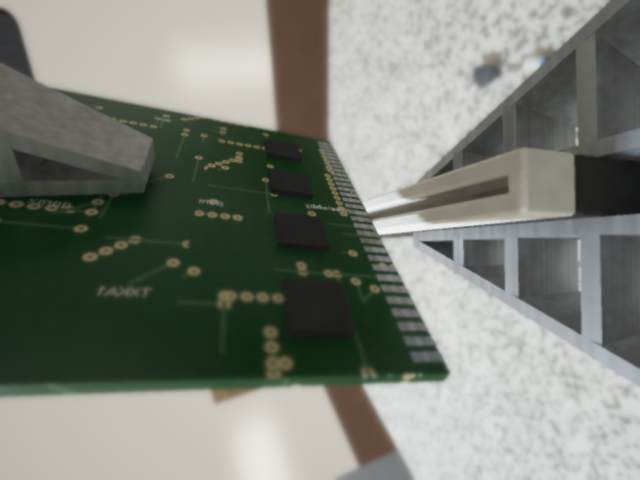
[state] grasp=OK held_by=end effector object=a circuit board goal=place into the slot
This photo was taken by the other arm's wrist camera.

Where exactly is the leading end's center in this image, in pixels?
(365, 213)
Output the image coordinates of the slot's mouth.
(373, 213)
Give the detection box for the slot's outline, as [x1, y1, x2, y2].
[325, 175, 499, 228]
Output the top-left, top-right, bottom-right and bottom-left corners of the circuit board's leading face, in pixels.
(332, 143), (447, 364), (440, 372), (330, 149)
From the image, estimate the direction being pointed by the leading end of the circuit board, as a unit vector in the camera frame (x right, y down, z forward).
[0.95, 0.10, 0.29]
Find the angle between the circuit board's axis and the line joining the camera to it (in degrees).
66
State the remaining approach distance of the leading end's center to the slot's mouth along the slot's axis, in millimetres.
4.6 mm
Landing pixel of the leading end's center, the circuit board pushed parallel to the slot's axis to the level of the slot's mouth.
(388, 214)
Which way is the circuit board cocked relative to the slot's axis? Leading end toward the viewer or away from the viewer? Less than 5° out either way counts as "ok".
ok
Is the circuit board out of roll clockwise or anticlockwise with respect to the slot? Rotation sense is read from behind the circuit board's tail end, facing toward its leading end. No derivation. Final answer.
clockwise
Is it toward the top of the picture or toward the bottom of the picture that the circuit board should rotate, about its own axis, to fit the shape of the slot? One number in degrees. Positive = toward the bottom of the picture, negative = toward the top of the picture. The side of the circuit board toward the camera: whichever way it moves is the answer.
-40
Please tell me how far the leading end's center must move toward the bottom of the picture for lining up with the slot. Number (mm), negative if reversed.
-0.1
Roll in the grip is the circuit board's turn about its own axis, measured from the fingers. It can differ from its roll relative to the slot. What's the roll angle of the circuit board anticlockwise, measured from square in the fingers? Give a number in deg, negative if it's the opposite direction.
0
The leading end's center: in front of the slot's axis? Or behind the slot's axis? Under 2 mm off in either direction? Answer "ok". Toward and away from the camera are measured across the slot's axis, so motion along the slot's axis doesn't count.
in front
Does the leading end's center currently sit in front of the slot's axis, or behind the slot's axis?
in front
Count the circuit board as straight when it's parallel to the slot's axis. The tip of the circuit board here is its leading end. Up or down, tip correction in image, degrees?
Up 5°
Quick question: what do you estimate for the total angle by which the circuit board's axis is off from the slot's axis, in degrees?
5
